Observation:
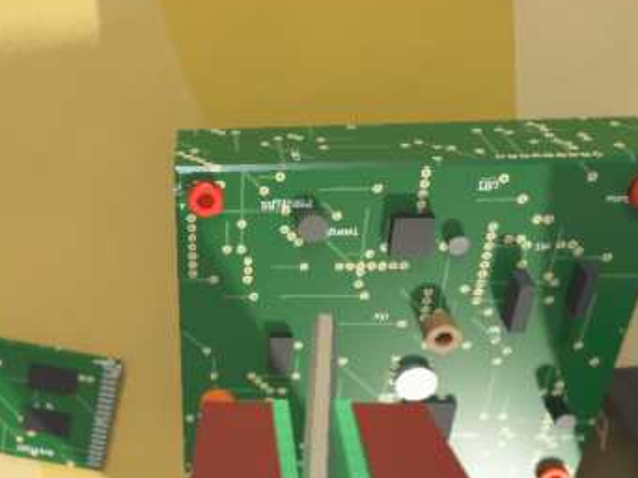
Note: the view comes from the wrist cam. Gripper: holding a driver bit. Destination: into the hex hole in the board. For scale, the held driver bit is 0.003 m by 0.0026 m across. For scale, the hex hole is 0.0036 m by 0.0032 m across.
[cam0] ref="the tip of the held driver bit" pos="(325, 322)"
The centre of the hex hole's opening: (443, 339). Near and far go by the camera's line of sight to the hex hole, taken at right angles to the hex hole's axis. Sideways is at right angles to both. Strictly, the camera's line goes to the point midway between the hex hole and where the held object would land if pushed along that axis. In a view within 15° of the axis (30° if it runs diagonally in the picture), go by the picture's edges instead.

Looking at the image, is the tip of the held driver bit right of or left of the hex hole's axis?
Left

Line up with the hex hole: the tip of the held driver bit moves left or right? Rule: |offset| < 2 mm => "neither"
Right

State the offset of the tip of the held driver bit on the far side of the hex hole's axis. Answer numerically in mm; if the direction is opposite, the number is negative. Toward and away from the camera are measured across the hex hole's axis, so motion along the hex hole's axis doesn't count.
-36.9

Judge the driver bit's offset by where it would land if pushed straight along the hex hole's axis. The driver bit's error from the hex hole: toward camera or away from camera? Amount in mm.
Toward camera, 36.9 mm.

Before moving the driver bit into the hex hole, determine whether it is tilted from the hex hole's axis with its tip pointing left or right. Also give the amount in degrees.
Right, 8 degrees

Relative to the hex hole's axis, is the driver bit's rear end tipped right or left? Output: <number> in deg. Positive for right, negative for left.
-8

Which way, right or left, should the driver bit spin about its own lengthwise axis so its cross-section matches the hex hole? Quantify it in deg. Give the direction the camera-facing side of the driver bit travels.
Hard to tell from this view: somewhere between 29 degrees left and 5 degrees right. I'd look again from closer, or from another side.
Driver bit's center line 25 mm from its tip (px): (318, 459)
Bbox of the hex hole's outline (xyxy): [434, 332, 453, 346]
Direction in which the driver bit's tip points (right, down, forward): [0.24, -0.52, 0.82]

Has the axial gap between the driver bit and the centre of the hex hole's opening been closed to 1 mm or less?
No
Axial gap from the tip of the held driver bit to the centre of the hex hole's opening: 35.6 mm
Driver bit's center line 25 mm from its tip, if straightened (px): (359, 464)
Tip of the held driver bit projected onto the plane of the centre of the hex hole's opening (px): (297, 203)
